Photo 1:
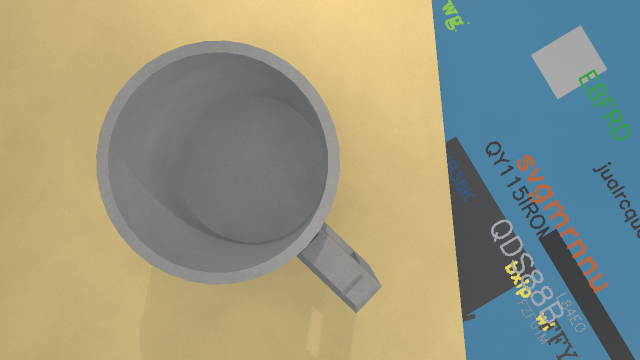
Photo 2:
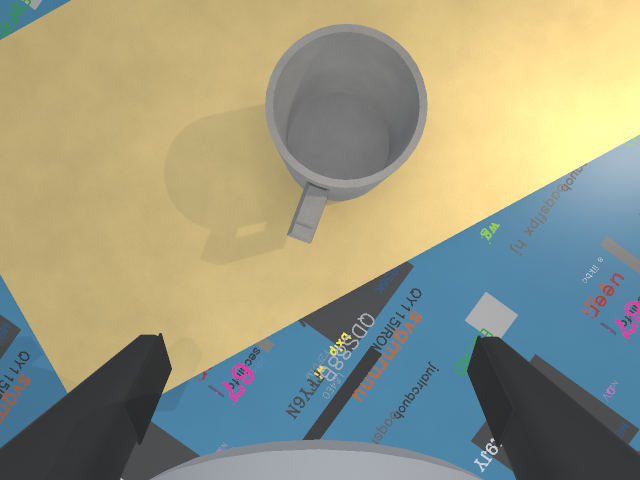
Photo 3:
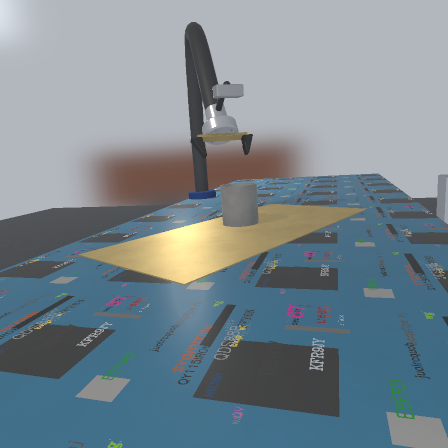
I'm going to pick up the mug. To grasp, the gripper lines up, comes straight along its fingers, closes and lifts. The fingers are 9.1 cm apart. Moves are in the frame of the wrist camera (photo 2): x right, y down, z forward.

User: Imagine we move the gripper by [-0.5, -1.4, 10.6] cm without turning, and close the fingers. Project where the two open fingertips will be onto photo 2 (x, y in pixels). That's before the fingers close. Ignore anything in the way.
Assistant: [232, 273] and [389, 274]

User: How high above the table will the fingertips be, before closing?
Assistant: 2.9 cm

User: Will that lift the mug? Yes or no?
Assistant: No

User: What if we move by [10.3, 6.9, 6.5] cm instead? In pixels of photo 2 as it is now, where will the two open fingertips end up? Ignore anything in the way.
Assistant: [442, 456] and [635, 457]

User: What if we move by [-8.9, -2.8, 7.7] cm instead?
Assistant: [52, 251] and [233, 252]

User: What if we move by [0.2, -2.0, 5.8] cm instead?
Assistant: [223, 269] and [424, 270]

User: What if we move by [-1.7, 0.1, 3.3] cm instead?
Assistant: [159, 328] and [394, 329]
